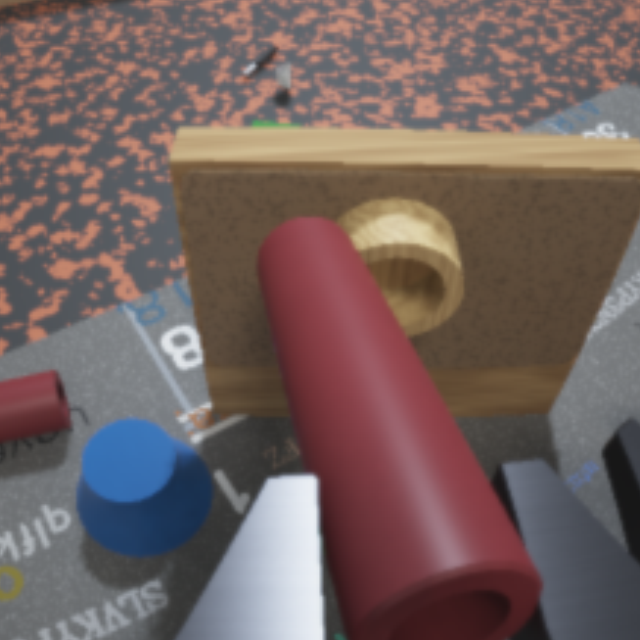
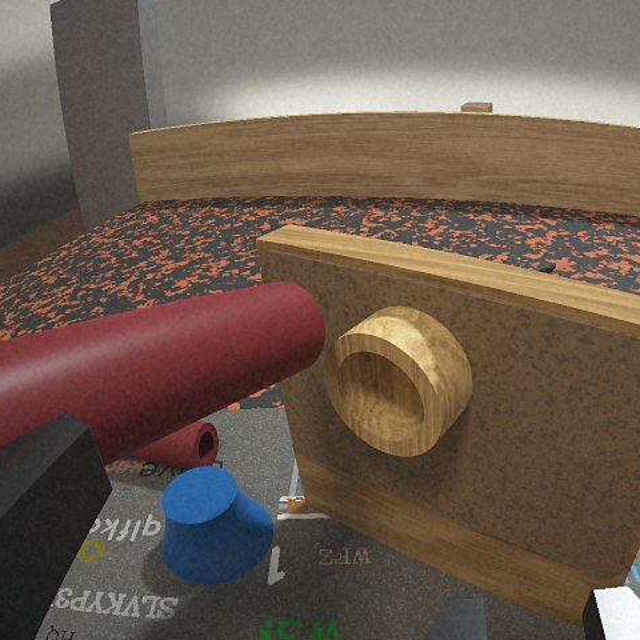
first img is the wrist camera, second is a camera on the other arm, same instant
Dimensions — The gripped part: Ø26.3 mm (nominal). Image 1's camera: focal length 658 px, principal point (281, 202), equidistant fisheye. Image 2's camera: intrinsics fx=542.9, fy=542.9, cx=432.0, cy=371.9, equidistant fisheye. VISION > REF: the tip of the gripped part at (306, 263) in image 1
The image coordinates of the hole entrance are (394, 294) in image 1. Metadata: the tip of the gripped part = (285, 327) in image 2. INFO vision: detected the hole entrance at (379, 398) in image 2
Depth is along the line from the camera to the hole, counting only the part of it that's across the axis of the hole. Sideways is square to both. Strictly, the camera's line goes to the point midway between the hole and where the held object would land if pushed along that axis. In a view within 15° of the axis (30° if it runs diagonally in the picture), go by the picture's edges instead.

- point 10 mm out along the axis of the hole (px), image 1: (396, 320)
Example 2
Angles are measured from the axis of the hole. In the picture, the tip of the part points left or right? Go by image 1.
left
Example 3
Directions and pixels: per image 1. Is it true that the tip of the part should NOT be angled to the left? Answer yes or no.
yes
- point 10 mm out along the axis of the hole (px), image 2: (358, 416)
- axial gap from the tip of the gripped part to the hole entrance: 8.2 mm
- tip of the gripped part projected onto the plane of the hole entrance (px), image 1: (307, 241)
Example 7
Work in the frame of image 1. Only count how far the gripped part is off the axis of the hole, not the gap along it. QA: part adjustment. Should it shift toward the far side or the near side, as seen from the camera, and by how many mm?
Far side, 22.4 mm
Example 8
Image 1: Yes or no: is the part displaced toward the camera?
Yes
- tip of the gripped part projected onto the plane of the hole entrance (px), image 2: (303, 315)
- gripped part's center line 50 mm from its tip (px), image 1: (351, 375)
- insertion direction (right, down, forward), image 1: [0.05, -0.64, 0.77]
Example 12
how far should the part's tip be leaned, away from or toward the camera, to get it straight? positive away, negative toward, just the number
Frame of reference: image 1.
-18°
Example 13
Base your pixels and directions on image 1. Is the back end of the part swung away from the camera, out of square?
No
